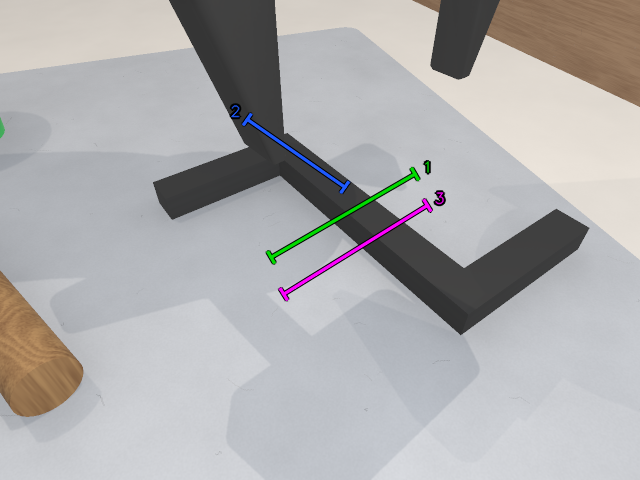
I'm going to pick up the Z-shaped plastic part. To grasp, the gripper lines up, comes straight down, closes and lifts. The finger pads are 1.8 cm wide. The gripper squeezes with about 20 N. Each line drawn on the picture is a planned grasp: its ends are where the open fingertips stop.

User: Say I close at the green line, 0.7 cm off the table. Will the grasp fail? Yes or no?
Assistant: No
